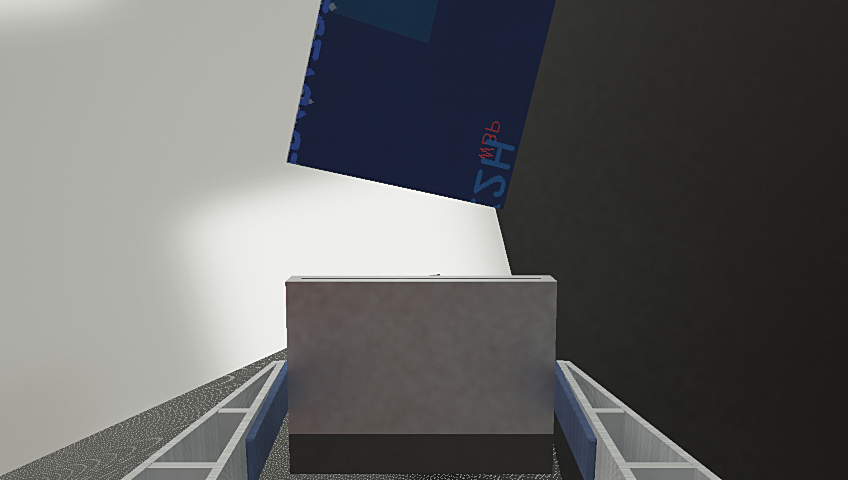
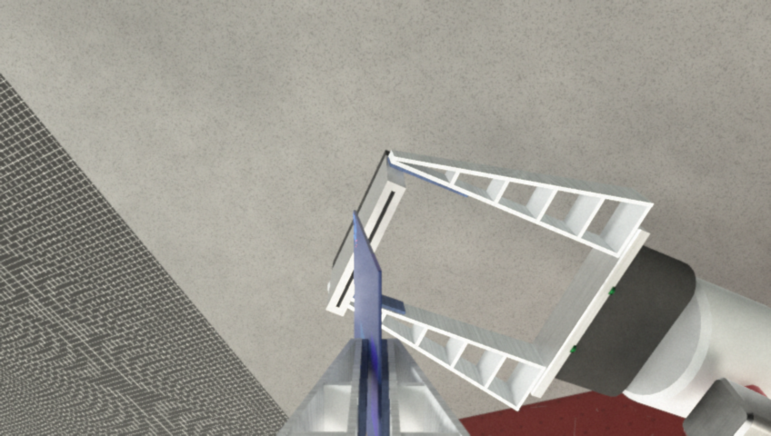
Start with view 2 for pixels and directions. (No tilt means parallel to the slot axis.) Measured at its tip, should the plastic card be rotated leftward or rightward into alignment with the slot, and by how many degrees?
Rightward, 5°
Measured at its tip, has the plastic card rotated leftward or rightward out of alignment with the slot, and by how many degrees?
Leftward, 5°
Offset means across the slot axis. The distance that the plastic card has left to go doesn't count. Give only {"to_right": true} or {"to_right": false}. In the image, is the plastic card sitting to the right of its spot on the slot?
{"to_right": false}
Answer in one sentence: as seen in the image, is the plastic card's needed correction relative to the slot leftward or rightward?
Its needed correction is rightward.
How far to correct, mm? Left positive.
-2.9 mm
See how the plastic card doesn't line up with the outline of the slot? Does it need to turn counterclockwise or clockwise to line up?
clockwise
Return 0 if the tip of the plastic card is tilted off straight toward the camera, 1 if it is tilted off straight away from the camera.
1
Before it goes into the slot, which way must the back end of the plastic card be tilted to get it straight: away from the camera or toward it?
The back end must be tilted 12° away from the camera.
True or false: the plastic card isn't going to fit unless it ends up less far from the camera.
True
